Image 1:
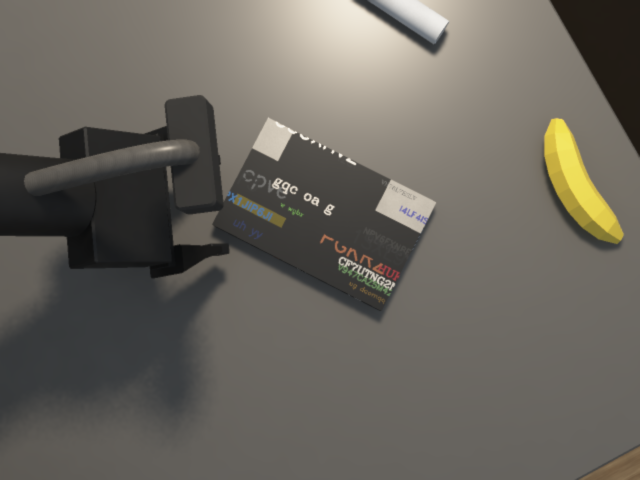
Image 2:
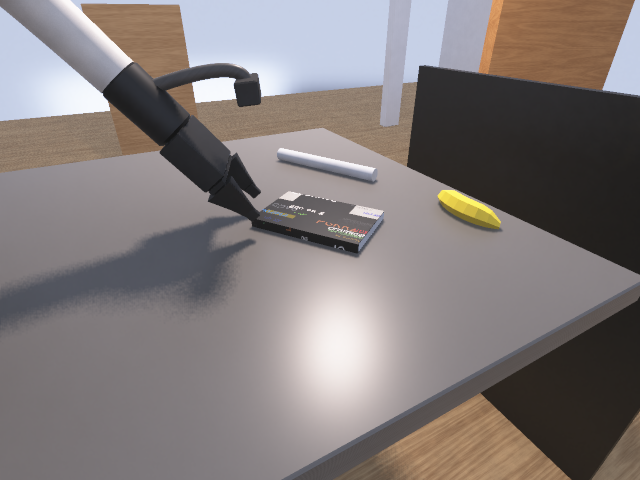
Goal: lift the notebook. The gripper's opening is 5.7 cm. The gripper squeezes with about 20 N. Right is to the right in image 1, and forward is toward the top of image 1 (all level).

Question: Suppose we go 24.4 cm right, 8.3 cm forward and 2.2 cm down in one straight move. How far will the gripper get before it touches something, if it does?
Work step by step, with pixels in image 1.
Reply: Path of the gripper's tip: (218, 205) to (546, 99)
Height above the table: 2.2 cm to 0.1 cm
After 7.8 cm, a finger hits the notebook at (318, 214).
Answer: About 7.8 cm
